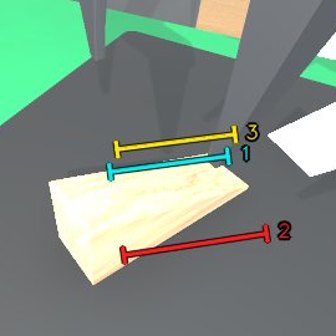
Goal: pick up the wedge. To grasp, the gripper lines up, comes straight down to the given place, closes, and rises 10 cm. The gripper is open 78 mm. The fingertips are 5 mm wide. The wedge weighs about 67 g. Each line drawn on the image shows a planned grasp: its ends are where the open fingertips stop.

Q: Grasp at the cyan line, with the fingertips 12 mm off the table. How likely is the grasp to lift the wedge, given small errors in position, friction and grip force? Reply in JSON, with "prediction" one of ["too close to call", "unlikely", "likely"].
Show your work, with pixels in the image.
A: Open fingertips: [110, 171] and [227, 156]
Way in: clear.
The fingers overlap it by 5 mm from their tips.
They meet a corner or a slope.
That's too steep for friction to hold.
Answer: {"prediction": "unlikely"}
